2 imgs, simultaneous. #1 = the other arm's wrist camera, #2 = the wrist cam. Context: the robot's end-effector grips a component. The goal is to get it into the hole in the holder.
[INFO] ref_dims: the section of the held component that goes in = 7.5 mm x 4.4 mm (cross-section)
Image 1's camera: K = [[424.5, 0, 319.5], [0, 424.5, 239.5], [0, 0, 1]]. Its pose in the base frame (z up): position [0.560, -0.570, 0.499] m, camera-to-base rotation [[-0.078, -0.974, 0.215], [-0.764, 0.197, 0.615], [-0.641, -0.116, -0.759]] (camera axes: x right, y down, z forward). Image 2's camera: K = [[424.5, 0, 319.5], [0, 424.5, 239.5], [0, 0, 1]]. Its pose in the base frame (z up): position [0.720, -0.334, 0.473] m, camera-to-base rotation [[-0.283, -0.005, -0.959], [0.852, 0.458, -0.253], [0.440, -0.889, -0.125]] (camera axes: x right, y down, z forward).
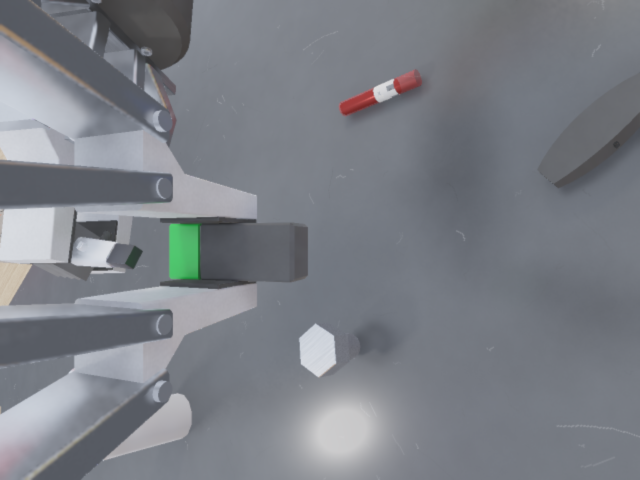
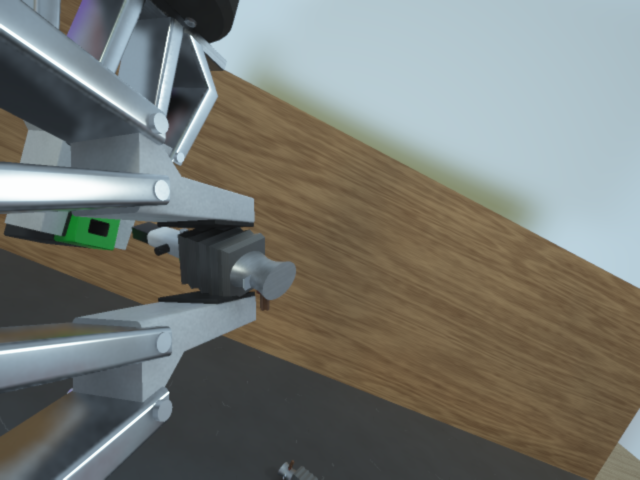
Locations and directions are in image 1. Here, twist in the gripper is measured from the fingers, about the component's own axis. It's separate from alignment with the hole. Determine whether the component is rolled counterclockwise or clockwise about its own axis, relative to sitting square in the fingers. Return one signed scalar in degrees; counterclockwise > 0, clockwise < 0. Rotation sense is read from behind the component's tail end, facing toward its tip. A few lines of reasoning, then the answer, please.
Across its tip, its midline runs from (129, 266) to (139, 247)
Square in the fingers, that would run from (131, 267) to (136, 246)
So it's rolled about 18° counterclockwise
=> 18

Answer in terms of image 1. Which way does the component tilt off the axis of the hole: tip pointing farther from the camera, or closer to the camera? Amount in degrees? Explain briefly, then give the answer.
Tip at (134, 257)
30 mm back along its center line: (80, 251)
If it were straight, that would be at (65, 256)
The difference has a component of 13.2 px farther from the camera
At about 2.27 px/mm, that's 13.2 / 2.27 = 5.8 mm
Its tail end leans asin(5.8 / 30) = 11° that way, so its tip points closer to the camera
=> 11 deg closer

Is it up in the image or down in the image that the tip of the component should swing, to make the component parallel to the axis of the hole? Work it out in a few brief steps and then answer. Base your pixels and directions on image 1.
Tip at (134, 257)
30 mm back along its center line: (80, 251)
If it were straight, that would be at (65, 256)
The difference has a component of 5.1 px up in the image
At about 2.69 px/mm, that's 5.1 / 2.69 = 1.9 mm
Its tail end leans asin(1.9 / 30) = 4° that way, so its tip points down in the image
=> up

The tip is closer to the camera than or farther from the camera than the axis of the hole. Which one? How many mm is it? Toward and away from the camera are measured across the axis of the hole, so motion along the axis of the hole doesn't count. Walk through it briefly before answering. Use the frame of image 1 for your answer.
Image 1: tip at (134, 257), hole at (182, 250)
Image 2: tip at (140, 229), hole at (99, 228)
Let g be the gap along the axis, d the offset away from image 1's camera, and s the offset downward in image 1
s ≈ 2.3 mm
In image 1 it looks 15.8 mm out along the axis: 0.82 g - 0.57 d + 0.01 s = 15.8
In image 2 it looks -0.5 mm across the axis (down is positive): 0.99 d + 0.12 s = -0.5
Solving: g = 18.7 mm, d = -0.8 mm
=> 0.8 mm closer

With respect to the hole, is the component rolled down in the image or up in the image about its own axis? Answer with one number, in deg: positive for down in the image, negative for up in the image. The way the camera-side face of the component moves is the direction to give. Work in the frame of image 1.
-30
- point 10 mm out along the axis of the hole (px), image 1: (156, 250)
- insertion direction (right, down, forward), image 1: [0.96, 0.00, -0.29]
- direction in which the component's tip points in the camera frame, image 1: [0.88, 0.06, -0.47]
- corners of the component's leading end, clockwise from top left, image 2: (130, 226), (149, 221), (150, 232), (132, 238)
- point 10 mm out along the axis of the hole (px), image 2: (118, 229)
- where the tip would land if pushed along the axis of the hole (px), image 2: (104, 227)
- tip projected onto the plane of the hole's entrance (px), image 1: (180, 257)

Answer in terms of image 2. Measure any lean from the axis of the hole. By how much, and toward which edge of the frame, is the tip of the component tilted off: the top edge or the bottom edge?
11° toward the top edge

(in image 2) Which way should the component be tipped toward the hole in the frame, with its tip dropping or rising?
dropping
